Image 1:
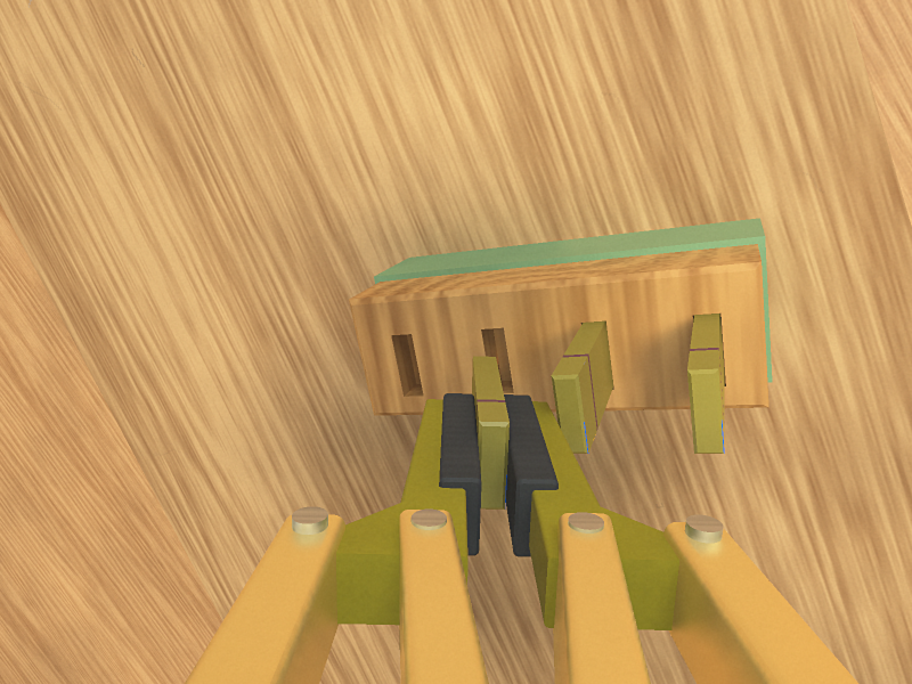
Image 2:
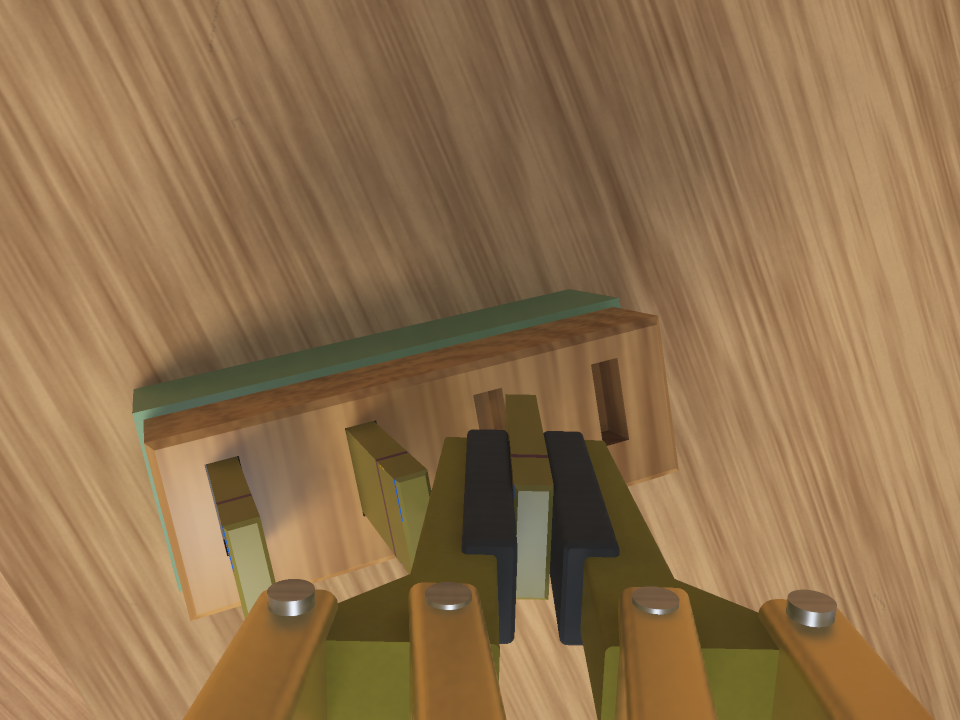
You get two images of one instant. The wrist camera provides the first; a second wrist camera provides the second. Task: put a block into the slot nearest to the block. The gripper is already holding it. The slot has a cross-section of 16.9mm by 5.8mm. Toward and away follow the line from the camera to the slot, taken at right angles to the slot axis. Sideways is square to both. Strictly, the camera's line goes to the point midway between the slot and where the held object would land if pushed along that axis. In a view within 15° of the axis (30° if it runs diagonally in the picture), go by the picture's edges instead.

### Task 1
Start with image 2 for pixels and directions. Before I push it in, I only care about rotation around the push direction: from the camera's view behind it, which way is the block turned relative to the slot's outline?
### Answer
Clockwise

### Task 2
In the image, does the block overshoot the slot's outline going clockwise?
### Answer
Yes.

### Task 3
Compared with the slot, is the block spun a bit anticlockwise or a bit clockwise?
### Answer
clockwise

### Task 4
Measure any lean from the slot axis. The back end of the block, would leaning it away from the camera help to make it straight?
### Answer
Yes

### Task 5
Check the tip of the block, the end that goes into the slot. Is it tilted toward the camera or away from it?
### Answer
Away from it

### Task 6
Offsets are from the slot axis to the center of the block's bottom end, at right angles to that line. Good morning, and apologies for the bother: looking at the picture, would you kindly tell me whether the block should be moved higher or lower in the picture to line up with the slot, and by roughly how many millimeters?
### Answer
Lower, by 1.6 mm

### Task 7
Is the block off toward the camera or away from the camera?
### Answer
toward the camera

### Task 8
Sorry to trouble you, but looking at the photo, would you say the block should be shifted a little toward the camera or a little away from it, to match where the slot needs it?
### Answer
away

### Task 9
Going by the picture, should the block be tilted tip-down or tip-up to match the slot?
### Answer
tip-down

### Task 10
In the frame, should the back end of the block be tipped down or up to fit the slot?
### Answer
up
